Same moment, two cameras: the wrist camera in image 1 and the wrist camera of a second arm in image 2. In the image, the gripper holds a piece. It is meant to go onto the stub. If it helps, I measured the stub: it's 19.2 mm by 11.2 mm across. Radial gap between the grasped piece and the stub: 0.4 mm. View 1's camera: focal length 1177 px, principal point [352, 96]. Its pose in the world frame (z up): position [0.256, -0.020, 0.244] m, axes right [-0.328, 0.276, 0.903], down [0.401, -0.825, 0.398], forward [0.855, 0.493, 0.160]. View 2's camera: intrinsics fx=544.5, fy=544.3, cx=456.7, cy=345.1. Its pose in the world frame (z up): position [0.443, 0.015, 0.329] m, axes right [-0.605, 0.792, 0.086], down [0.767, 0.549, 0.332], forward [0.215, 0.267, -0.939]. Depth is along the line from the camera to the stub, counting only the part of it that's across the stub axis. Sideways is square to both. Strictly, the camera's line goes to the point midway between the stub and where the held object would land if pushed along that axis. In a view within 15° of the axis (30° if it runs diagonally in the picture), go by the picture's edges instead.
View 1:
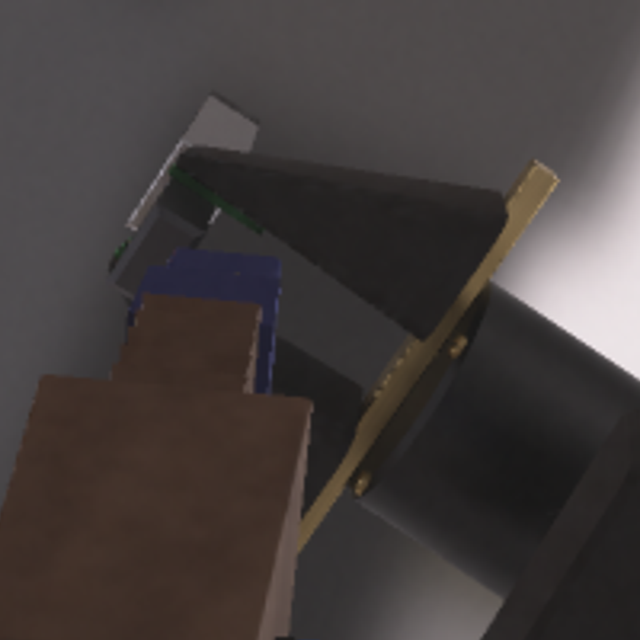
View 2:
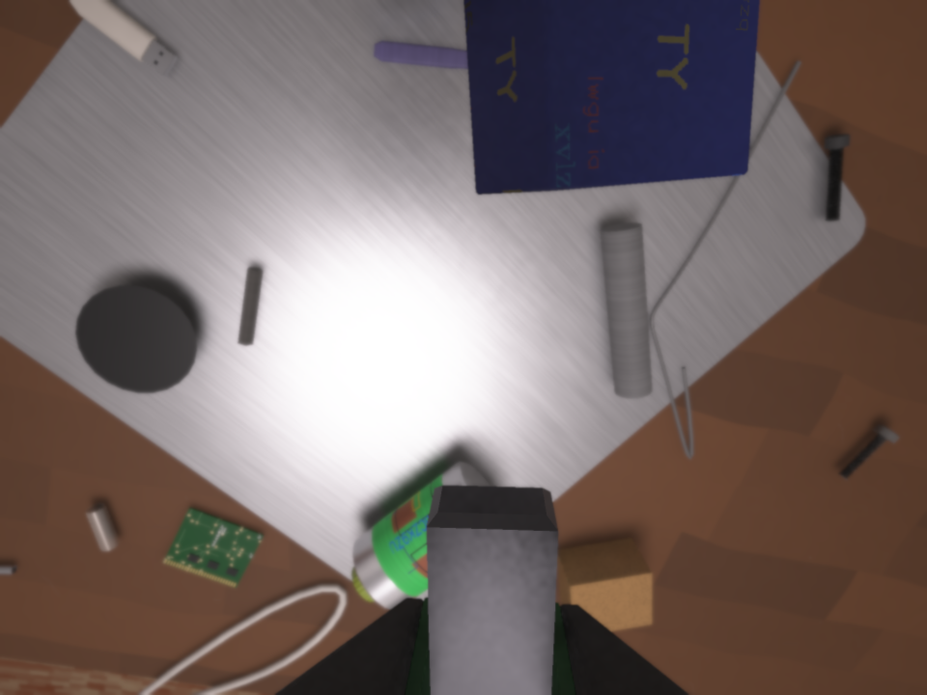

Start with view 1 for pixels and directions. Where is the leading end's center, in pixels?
[221, 326]
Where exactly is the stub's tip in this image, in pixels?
[154, 260]
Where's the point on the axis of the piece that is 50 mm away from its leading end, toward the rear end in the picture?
[175, 508]
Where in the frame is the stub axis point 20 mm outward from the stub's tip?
[137, 293]
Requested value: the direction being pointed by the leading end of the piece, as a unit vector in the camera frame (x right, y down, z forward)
[0.00, -0.22, 0.98]
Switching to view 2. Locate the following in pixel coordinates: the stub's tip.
[492, 499]
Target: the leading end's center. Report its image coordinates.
[606, 185]
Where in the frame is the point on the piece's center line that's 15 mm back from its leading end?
[606, 31]
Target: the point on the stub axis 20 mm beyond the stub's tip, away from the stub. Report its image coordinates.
[493, 376]
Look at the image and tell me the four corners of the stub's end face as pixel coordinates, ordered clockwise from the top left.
[442, 484], [542, 487], [546, 515], [437, 512]
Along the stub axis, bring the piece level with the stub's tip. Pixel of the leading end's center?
[584, 552]
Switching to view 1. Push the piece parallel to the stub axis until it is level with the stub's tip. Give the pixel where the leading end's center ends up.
[242, 243]
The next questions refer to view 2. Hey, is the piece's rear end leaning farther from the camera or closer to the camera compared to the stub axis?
Closer
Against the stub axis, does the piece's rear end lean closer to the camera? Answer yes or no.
Yes
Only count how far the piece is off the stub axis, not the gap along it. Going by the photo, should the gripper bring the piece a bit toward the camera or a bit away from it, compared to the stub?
A bit away from the camera, 11.3 mm.
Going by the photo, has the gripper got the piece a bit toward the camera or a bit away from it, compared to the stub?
A bit toward the camera, 11.3 mm.
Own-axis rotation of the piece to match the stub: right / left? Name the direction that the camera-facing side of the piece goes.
Left
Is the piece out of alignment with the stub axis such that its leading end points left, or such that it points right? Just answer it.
Right
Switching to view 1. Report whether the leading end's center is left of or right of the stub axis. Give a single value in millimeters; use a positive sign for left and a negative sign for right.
-14.7
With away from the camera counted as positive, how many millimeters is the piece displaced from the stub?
-9.2 mm
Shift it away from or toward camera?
Away
